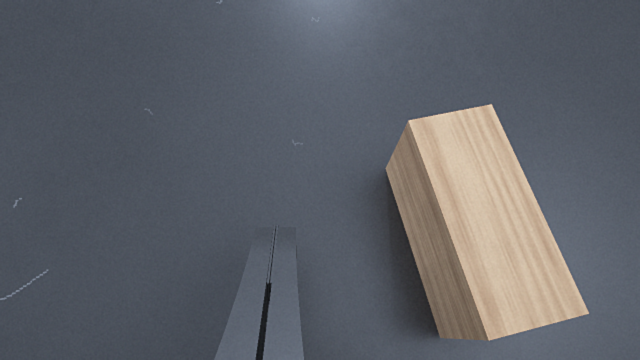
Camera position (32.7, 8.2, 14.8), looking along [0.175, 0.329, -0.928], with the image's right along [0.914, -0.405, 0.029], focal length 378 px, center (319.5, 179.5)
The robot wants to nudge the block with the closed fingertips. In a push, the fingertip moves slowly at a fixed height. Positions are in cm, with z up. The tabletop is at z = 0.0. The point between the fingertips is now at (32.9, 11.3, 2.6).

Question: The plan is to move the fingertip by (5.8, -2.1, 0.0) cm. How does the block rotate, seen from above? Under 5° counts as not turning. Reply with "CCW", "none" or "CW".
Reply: none

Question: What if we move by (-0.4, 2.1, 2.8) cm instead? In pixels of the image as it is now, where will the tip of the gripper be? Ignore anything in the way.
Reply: (227, 147)

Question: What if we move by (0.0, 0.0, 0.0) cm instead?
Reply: (276, 234)
